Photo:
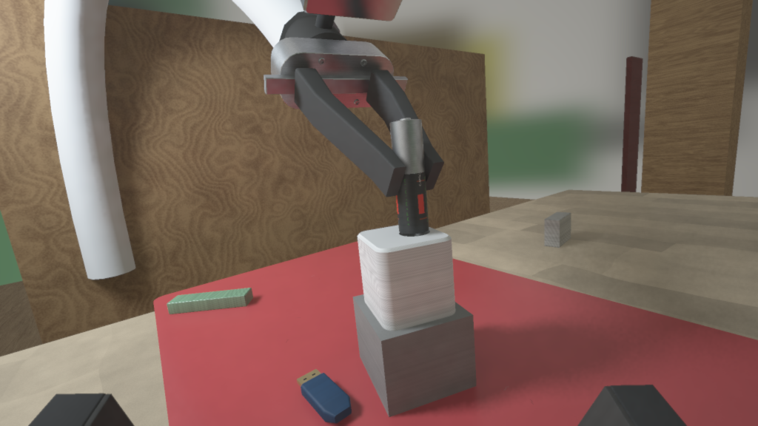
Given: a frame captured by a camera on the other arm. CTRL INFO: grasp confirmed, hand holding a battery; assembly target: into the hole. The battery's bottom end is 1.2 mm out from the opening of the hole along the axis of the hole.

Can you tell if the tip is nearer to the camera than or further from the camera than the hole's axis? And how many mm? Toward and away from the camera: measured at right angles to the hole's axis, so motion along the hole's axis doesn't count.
Can't tell exactly from this view: somewhere between 4.0 mm nearer and 6.0 mm further. I'd look again from closer, or from another side.
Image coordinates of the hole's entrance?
(414,232)
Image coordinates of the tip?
(414,230)
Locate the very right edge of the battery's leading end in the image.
(429,229)
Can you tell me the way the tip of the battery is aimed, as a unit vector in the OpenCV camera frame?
[0.09, 0.98, 0.18]
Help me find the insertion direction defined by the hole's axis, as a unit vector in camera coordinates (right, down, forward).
[0.10, 0.98, 0.19]
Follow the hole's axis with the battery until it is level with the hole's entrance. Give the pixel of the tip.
(414,232)
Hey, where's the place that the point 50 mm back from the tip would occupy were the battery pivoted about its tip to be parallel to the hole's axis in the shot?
(407,147)
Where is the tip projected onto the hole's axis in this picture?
(414,230)
